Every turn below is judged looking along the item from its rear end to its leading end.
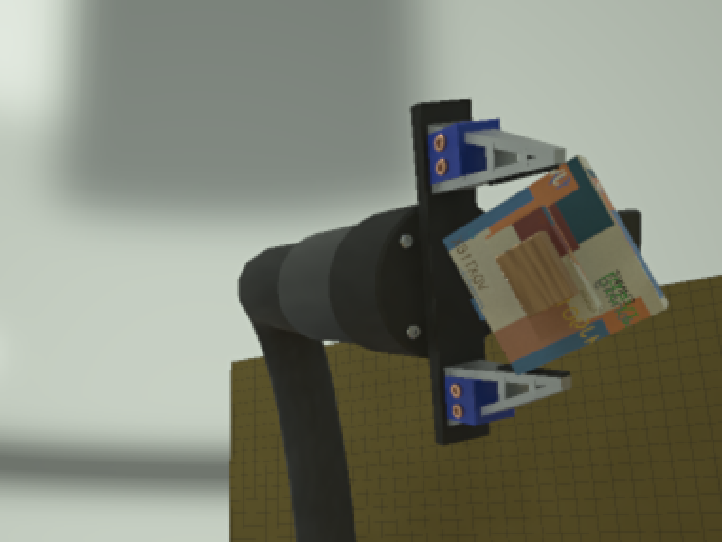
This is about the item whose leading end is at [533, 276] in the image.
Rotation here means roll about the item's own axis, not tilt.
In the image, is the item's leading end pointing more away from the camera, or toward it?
Toward
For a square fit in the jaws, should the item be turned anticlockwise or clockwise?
Anticlockwise
